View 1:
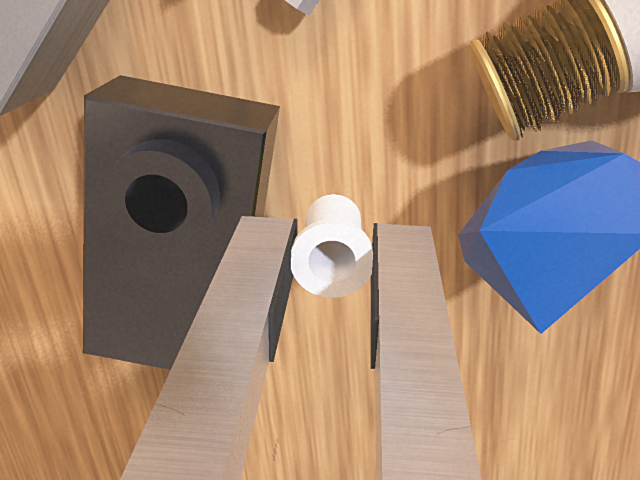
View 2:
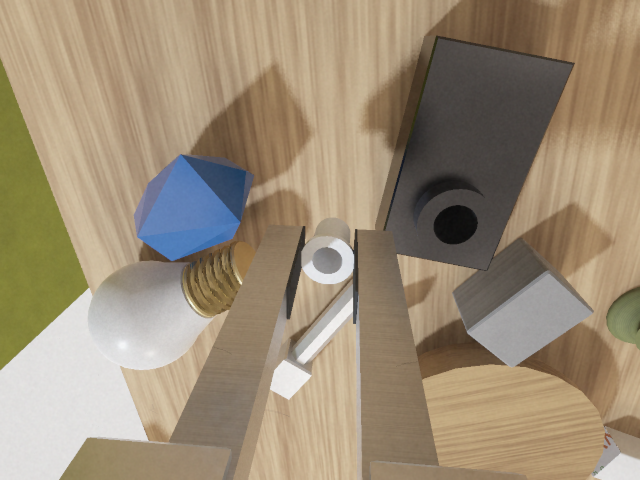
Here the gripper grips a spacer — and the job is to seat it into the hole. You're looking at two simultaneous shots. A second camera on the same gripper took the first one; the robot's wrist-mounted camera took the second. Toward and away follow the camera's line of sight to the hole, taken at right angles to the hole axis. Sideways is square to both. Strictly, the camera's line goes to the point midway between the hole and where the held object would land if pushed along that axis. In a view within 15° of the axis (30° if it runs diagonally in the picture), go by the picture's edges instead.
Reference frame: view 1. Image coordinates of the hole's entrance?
(156, 204)
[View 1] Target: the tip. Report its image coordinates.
(333, 219)
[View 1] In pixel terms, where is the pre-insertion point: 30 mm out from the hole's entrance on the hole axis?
(109, 263)
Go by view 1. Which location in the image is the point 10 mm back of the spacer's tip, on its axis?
(332, 239)
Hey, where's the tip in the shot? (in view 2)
(332, 233)
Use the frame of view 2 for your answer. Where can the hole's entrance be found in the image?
(455, 225)
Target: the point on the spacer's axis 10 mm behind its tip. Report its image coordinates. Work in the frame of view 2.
(330, 246)
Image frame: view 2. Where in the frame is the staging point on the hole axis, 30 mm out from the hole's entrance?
(478, 267)
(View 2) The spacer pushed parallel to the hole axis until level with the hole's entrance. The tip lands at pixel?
(333, 224)
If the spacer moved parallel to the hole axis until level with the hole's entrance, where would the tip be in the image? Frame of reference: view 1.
(335, 205)
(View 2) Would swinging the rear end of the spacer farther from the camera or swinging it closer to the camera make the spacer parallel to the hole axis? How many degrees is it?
1 degree farther
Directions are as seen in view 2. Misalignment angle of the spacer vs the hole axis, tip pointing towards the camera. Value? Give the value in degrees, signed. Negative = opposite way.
-1
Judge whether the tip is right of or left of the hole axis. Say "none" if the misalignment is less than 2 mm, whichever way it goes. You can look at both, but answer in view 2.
left
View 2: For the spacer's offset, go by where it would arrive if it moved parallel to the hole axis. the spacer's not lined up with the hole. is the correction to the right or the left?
to the right
